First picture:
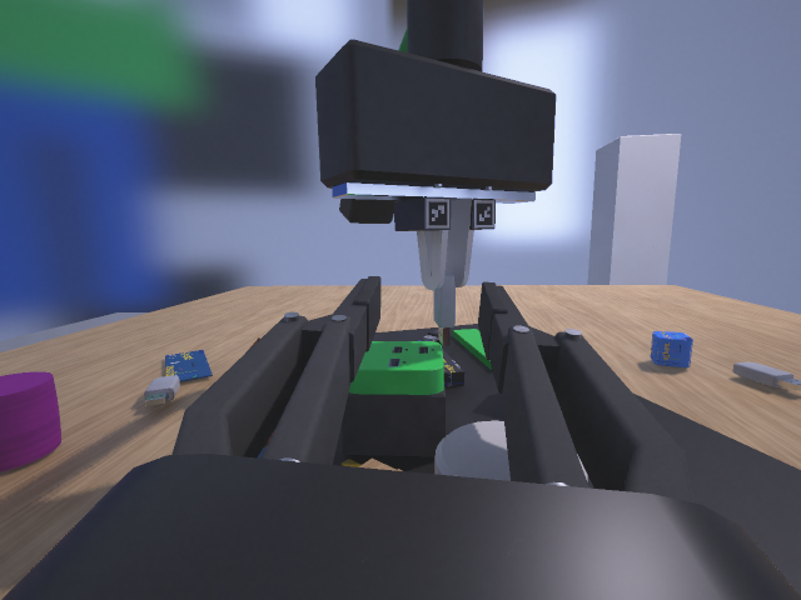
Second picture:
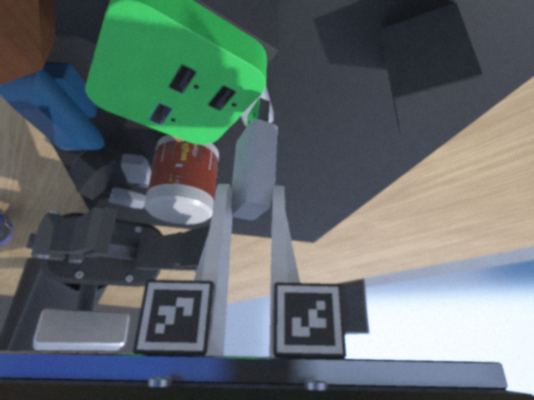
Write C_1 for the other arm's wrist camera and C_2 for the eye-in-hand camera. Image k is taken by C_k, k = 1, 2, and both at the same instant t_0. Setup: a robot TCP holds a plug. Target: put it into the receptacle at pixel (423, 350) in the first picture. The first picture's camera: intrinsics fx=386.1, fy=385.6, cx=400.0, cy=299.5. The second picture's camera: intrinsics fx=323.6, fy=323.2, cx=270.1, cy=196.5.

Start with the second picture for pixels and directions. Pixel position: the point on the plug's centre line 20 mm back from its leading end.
(254, 153)

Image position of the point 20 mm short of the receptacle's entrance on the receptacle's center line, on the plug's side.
(216, 141)

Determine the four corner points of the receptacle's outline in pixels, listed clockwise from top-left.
(223, 85), (236, 91), (219, 110), (207, 104)

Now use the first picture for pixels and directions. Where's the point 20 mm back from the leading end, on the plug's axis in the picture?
(444, 310)

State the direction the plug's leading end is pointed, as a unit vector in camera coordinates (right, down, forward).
[0.02, 0.98, 0.21]

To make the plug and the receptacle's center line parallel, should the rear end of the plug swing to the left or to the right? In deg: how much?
0°

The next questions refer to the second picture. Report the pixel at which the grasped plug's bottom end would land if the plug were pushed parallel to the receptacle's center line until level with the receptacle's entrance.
(258, 102)

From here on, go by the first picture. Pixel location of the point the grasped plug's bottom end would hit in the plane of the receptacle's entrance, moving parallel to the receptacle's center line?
(444, 346)

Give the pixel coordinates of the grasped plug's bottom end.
(444, 342)

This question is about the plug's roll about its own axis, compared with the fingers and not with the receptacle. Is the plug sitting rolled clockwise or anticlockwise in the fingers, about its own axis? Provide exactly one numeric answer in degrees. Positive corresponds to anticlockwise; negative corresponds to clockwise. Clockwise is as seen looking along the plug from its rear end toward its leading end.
-24

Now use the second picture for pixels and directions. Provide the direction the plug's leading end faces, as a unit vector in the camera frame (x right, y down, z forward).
[0.05, -0.91, 0.41]

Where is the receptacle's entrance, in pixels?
(221, 98)

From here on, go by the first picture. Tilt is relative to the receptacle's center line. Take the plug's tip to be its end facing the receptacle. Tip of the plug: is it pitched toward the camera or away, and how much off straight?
Away, 3°

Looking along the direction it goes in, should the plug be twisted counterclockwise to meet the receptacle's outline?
No.

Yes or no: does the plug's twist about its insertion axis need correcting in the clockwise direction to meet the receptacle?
Yes

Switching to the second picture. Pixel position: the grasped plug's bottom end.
(258, 108)

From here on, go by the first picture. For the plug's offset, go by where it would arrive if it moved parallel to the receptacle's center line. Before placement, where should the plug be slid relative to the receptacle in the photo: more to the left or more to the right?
It should be slid more to the left.

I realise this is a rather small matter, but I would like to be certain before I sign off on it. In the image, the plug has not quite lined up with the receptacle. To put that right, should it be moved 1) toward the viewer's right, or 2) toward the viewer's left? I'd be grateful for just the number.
2

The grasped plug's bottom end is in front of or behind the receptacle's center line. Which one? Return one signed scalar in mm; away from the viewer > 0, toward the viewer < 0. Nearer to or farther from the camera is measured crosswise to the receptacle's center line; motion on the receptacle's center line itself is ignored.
6.7

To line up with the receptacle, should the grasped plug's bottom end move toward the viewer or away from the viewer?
Toward

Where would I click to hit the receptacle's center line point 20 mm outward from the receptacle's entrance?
(423, 317)
